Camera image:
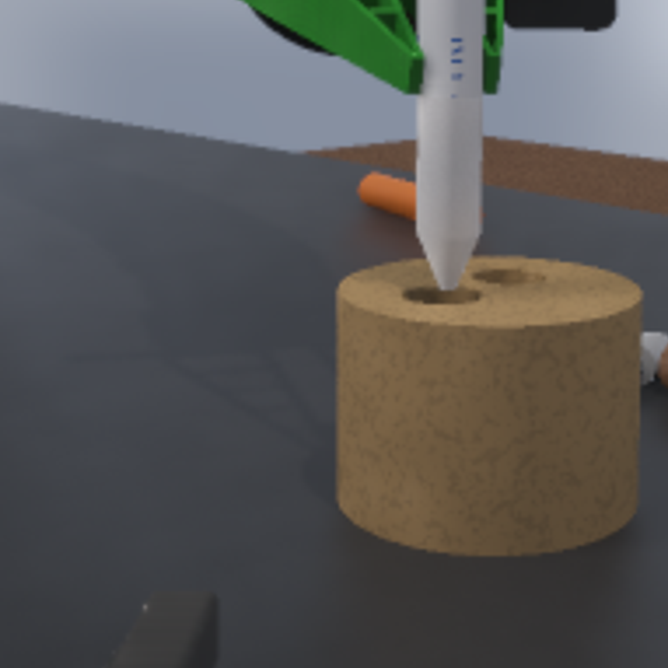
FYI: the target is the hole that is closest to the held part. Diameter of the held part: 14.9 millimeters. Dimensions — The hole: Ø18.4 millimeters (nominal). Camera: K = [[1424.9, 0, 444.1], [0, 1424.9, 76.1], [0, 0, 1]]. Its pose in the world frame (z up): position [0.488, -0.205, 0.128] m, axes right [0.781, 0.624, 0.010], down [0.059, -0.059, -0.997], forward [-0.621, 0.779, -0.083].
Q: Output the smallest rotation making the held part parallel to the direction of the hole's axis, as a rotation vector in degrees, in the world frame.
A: [0, 0, 0]
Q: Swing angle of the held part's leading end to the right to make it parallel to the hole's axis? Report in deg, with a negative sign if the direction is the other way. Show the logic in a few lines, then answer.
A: Leading end at [448, 288]
50 mm back along its center line: [450, 73]
If it were straight, that would be at [450, 73]
The difference has a component of 0.0 px to the right
At about 4.37 px/mm, that's 0.0 / 4.37 = 0.0 mm
Its top leans asin(0.0 / 50) = 0° that way
Answer: 0
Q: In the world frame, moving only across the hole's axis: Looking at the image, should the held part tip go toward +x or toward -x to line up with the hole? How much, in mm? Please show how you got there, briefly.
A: Move to the right ≈ -1.4 mm, along [0.78, 0.62, 0.00]
Move away from the viewer ≈ -0.9 mm, along [-0.62, 0.78, 0.00]
x: -1.4 × 0.78 + -0.9 × -0.62 = -0.5 mm
Answer: -x, 0.5 mm
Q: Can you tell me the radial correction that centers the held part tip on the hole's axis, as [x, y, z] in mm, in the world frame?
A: [-0.6, -1.5, 0.0]
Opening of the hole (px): [441, 294]
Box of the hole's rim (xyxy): [402, 285, 481, 304]
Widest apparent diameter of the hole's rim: 79 px
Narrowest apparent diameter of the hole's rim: 19 px
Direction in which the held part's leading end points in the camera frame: [-0.01, 1.00, 0.09]
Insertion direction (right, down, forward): [-0.01, 1.00, 0.08]
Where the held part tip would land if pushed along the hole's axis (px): [448, 293]
